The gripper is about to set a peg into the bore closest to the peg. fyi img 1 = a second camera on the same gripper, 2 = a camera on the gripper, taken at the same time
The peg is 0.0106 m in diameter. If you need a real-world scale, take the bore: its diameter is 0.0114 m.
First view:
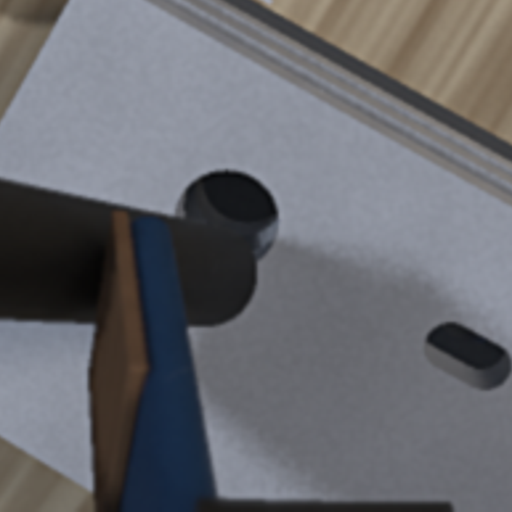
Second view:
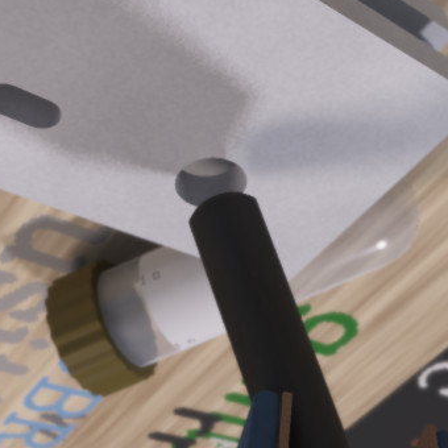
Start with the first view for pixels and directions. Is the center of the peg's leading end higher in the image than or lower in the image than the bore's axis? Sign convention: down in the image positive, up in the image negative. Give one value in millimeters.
+4
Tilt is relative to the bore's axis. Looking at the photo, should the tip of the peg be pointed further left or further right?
It should be pointed further left.
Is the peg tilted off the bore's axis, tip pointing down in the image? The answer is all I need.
Yes
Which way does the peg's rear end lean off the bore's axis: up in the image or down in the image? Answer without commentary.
Up
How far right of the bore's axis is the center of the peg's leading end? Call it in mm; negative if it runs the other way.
0
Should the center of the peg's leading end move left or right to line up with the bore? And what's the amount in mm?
0 mm
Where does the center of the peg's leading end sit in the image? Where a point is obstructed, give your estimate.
(212, 276)
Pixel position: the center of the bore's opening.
(226, 220)
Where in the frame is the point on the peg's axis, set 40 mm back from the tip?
(26, 253)
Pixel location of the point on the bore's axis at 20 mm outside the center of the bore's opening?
(203, 266)
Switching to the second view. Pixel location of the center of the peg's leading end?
(220, 205)
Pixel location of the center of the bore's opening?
(211, 183)
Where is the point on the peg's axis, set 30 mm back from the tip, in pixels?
(289, 394)
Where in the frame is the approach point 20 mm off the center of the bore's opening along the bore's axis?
(222, 283)
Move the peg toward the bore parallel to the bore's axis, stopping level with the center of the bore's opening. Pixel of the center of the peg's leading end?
(215, 165)
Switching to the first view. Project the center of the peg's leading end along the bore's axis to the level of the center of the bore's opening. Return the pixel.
(221, 256)
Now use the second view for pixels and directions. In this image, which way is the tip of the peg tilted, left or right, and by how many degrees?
Left, 12 degrees
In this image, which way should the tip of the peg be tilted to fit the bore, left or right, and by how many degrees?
Right, 12 degrees
